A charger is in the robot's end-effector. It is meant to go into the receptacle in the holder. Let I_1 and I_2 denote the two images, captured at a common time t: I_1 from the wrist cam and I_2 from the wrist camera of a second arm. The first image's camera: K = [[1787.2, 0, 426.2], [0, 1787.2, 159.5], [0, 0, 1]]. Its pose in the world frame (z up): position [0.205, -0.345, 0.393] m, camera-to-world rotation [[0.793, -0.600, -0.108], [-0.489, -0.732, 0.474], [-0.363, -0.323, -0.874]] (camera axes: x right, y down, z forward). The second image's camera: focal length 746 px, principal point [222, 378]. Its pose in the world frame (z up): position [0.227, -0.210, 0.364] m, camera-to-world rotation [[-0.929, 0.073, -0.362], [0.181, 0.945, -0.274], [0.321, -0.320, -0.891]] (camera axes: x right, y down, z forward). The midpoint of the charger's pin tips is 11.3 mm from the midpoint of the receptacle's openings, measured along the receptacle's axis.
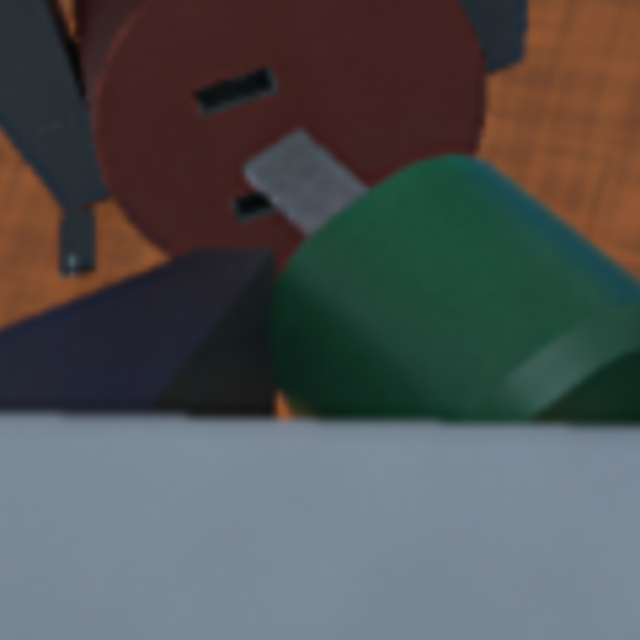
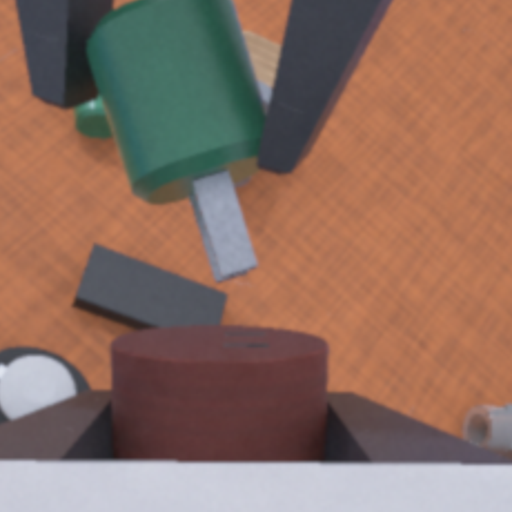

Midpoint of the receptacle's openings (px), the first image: [254, 146]
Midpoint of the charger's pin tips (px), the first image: [294, 200]
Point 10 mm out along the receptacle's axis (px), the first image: [271, 196]
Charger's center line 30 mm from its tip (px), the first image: [477, 372]
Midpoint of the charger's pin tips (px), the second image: [236, 276]
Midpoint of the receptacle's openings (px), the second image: [245, 339]
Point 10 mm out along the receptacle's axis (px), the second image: [246, 283]
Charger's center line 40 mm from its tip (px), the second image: [167, 56]
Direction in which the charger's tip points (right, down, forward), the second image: [0.30, 0.95, 0.08]
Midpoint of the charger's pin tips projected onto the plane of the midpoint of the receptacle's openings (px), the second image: [235, 338]
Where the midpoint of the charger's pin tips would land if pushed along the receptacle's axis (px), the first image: [273, 143]
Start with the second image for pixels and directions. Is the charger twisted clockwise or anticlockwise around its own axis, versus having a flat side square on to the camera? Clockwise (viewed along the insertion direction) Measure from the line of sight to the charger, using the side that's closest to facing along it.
Anticlockwise
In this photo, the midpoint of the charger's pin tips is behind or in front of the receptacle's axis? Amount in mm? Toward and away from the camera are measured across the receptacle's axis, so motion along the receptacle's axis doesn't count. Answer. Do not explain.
0 mm
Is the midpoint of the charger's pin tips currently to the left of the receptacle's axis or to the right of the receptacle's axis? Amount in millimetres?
Left, 2 mm
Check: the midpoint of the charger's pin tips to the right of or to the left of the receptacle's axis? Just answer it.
Left
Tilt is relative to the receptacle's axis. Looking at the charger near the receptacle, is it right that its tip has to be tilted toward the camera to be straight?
No
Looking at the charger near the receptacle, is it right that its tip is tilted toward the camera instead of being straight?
Yes
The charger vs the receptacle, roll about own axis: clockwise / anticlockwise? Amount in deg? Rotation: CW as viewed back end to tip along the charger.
Anticlockwise, 7°
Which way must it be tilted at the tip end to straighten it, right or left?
left
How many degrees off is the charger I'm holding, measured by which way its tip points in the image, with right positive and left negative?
18°
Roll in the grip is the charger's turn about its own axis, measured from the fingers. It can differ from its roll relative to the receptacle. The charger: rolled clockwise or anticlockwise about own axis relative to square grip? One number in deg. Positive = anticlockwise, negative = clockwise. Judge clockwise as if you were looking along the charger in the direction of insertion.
18
